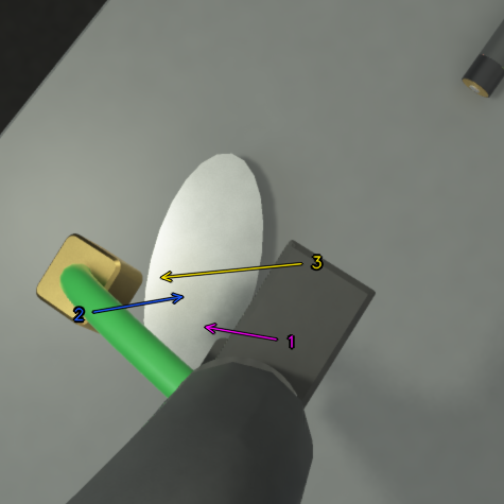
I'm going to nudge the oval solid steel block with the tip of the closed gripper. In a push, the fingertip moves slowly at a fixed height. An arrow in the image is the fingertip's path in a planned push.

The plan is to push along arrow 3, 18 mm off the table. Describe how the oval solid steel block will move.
It slides along with almost no turn.
